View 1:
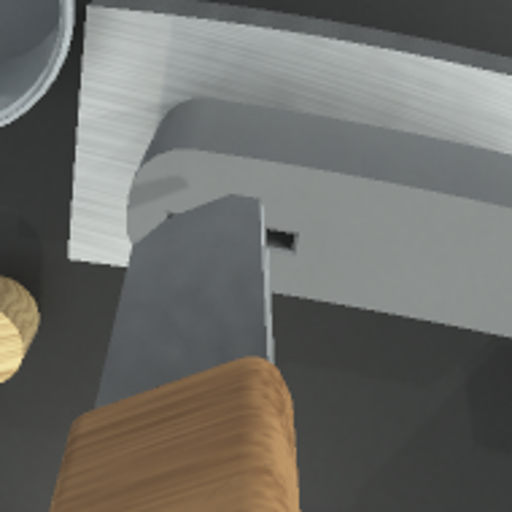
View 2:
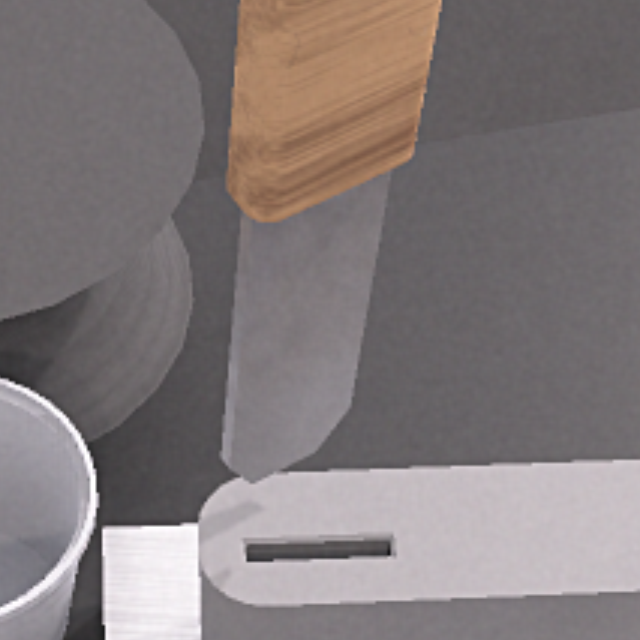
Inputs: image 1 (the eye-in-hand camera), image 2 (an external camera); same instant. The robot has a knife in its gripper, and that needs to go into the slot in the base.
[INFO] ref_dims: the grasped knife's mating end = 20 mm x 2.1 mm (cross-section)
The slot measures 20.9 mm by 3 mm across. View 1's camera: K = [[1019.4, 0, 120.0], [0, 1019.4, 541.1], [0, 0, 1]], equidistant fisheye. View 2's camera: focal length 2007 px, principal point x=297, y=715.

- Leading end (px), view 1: x=199, y=209
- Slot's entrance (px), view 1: x=229, y=233
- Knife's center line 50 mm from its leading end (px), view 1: x=184, y=373
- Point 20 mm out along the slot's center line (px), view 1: x=221, y=281
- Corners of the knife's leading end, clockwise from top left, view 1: x=165, y=218, x=230, y=193, x=233, y=199, x=168, y=224
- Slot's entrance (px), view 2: x=318, y=548
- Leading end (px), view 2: x=281, y=465
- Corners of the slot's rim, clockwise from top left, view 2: x=245, y=542, x=389, y=536, x=391, y=554, x=246, y=559
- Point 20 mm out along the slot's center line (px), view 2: x=323, y=466
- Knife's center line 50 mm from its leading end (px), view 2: x=313, y=223
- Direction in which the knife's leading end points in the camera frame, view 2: [-0.08, 0.46, 0.88]
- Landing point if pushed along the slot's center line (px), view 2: x=280, y=507
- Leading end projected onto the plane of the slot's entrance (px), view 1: x=204, y=187

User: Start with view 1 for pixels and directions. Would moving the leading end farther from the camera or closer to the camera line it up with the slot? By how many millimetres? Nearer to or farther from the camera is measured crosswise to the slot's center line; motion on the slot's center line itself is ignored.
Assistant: Farther, 7 mm

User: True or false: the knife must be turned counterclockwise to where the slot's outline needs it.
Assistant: False

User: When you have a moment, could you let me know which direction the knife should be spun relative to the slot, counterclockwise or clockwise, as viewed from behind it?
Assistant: Clockwise

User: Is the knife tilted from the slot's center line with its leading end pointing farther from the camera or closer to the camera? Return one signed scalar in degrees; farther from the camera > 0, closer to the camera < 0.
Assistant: -1

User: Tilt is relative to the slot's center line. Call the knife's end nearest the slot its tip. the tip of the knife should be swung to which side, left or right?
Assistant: right

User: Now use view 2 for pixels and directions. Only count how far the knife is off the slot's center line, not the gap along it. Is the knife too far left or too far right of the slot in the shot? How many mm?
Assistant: Left, 6 mm

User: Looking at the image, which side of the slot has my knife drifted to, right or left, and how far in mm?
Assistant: Left, 6 mm

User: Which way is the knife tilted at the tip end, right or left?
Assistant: Left

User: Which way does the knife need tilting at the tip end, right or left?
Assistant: Right
